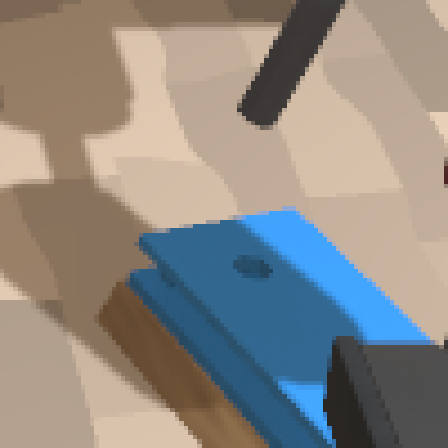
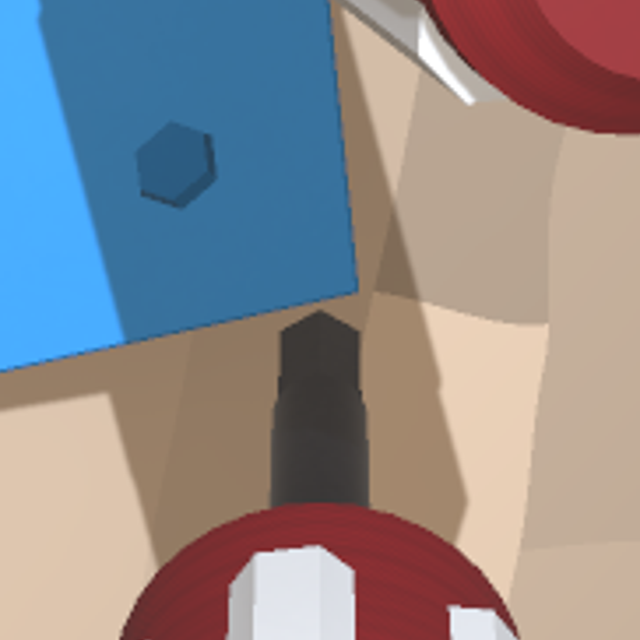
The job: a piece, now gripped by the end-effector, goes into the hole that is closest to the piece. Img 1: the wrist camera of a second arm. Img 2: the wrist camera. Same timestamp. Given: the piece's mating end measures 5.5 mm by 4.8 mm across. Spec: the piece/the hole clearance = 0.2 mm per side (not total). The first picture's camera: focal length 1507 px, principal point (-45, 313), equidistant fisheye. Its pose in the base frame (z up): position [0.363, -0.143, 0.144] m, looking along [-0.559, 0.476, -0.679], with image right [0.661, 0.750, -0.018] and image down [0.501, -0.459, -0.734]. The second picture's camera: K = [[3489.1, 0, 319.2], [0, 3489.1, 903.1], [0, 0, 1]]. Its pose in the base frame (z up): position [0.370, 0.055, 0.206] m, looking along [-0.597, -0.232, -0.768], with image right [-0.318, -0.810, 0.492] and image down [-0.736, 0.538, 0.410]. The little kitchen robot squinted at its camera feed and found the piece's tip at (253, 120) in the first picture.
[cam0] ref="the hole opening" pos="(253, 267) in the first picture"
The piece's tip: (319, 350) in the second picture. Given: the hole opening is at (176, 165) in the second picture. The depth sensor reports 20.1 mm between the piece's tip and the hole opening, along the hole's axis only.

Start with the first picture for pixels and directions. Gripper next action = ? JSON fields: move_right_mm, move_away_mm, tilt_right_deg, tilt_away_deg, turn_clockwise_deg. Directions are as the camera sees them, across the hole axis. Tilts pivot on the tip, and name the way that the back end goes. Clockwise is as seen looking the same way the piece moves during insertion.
{"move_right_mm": 5.8, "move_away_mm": -2.5, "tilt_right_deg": -13, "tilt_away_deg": -14, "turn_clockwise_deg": -6}
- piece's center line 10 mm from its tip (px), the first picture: (291, 54)
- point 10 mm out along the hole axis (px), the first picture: (272, 207)
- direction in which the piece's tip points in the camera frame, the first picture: [-0.42, 0.80, 0.42]
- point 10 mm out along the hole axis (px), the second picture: (223, 213)
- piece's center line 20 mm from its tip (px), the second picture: (319, 494)
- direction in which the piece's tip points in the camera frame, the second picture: [0.00, -0.53, 0.85]
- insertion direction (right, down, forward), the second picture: [-0.32, -0.47, 0.83]
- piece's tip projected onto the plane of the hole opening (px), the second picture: (220, 245)
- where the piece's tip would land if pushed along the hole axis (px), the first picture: (215, 245)
